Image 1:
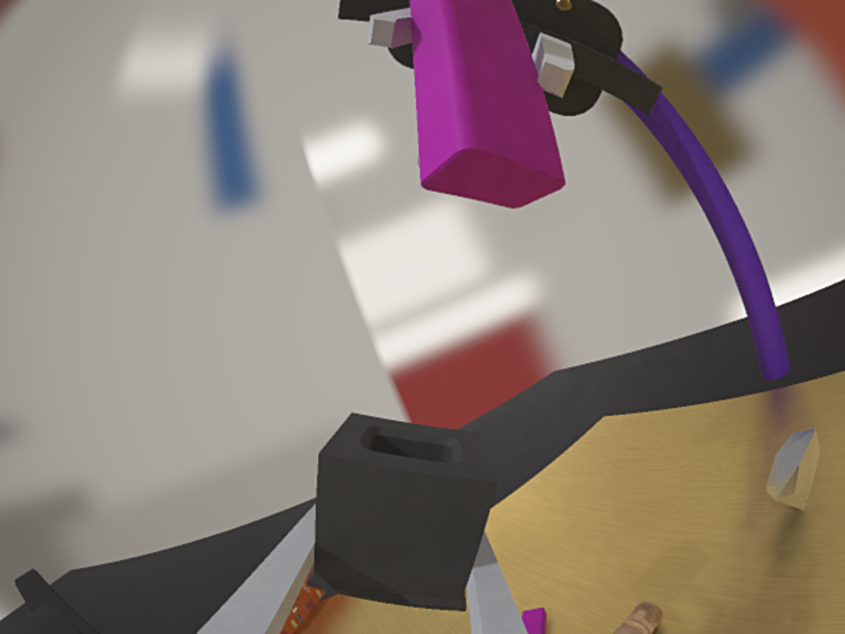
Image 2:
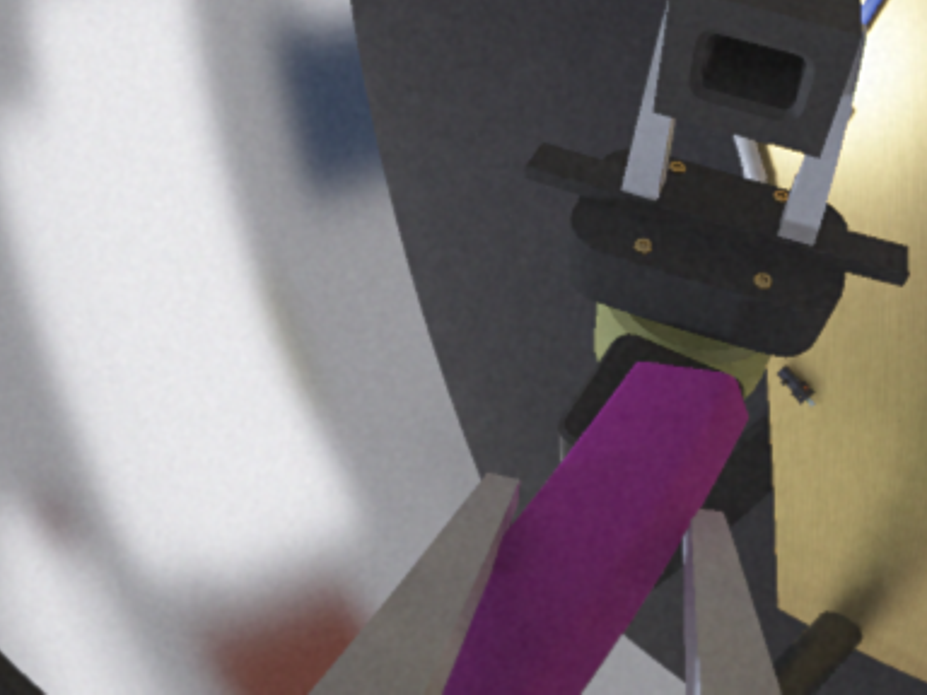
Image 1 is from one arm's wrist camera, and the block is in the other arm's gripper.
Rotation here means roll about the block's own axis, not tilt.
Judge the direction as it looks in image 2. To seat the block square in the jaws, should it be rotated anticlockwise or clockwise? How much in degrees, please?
Clockwise, 28°
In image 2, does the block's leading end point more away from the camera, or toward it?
Away
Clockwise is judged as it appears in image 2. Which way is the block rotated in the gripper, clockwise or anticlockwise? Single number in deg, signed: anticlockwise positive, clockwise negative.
28
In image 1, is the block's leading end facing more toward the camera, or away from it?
Toward
